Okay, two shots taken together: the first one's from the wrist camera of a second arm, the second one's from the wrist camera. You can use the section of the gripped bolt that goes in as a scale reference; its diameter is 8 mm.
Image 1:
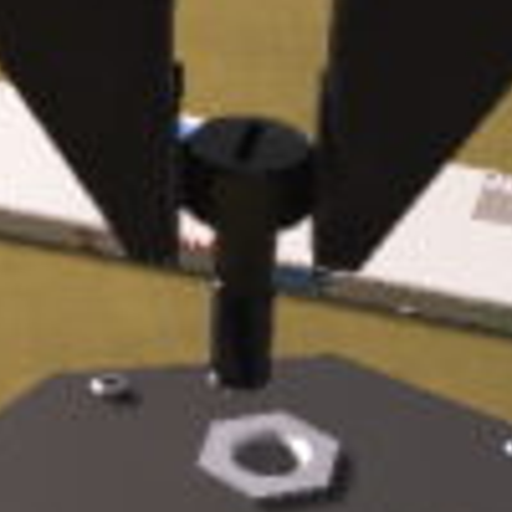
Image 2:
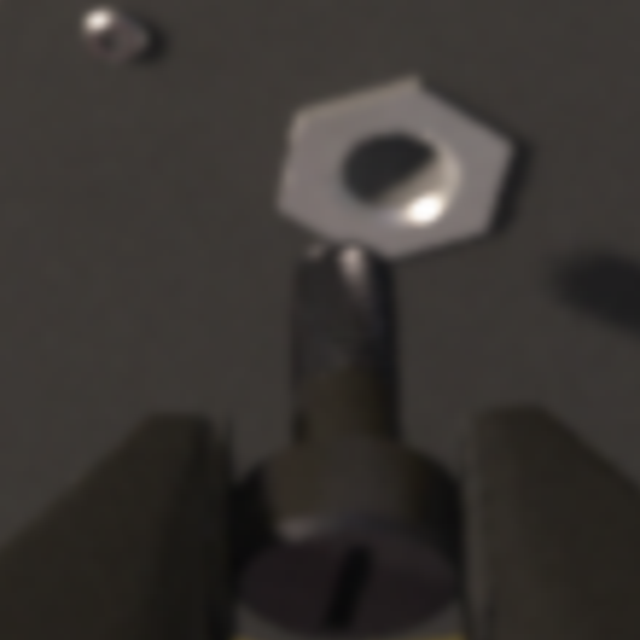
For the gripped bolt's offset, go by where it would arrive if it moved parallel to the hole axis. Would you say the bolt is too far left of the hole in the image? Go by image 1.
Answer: Yes
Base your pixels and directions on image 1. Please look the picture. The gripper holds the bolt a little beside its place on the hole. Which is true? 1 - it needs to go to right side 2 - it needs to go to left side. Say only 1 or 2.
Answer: 1
